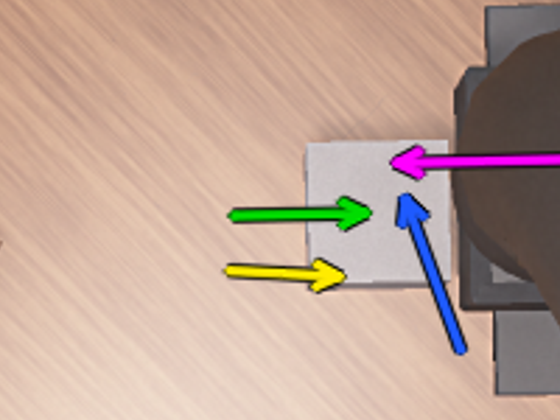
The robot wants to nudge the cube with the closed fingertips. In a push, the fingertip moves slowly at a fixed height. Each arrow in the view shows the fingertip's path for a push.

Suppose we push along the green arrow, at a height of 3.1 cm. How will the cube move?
It slides along with almost no turn.
